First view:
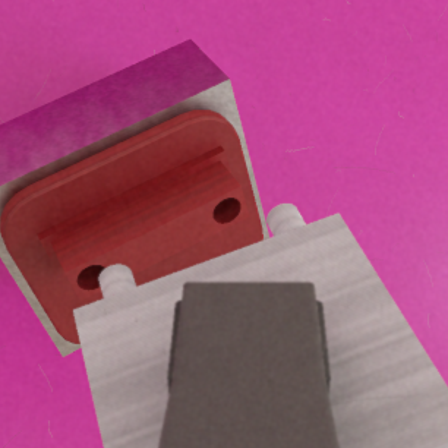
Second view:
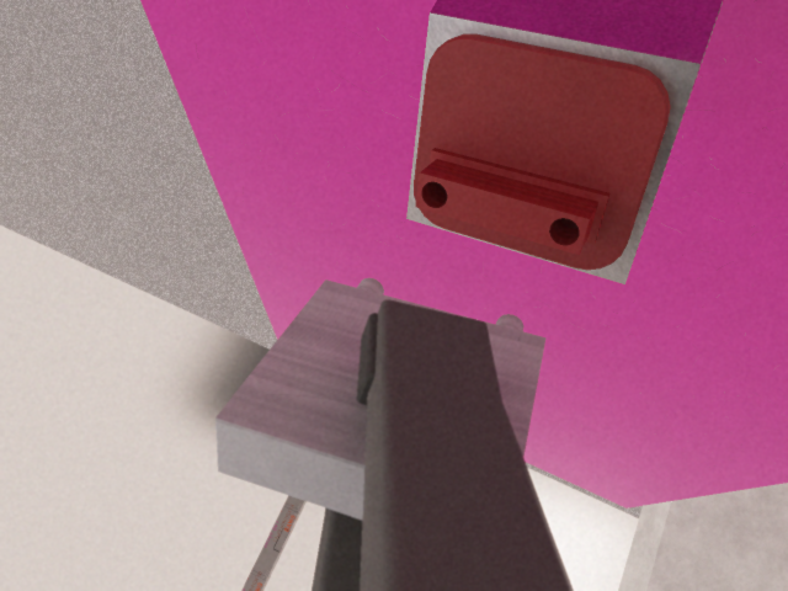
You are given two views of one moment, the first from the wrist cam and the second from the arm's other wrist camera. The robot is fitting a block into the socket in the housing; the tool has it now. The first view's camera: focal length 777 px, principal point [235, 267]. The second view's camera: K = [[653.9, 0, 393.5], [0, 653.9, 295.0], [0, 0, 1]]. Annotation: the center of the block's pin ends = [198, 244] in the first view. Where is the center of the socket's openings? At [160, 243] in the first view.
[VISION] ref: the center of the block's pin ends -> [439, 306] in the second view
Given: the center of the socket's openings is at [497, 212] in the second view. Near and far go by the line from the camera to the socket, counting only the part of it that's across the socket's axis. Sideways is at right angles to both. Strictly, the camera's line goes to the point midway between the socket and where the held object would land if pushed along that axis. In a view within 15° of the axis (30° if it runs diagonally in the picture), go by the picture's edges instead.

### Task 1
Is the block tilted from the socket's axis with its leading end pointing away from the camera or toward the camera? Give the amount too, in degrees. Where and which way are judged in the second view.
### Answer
away, 5 degrees
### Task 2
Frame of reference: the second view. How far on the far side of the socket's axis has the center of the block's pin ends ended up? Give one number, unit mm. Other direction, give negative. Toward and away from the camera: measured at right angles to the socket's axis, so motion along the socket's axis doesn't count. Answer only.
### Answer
17.7
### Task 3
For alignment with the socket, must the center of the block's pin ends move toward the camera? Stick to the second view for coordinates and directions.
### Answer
yes
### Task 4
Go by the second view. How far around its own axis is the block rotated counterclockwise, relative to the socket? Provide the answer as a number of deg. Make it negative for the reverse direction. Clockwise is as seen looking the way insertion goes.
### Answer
-1
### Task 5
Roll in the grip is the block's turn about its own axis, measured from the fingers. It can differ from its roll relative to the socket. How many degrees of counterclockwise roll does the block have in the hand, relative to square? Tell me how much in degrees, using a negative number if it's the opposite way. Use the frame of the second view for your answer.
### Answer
12
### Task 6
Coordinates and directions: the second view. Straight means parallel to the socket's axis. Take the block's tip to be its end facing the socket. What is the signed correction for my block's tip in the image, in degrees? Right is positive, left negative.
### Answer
7°
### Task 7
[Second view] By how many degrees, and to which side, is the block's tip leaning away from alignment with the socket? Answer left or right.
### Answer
7 degrees, left
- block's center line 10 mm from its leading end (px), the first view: [212, 277]
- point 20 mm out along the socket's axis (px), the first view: [193, 295]
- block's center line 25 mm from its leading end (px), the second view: [413, 363]
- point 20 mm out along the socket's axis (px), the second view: [471, 243]
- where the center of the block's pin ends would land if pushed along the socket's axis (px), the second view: [472, 264]
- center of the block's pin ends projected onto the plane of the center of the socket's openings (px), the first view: [155, 182]
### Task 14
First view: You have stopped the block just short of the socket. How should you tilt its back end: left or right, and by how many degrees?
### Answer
Right, 9°
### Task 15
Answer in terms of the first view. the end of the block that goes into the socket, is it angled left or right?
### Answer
right
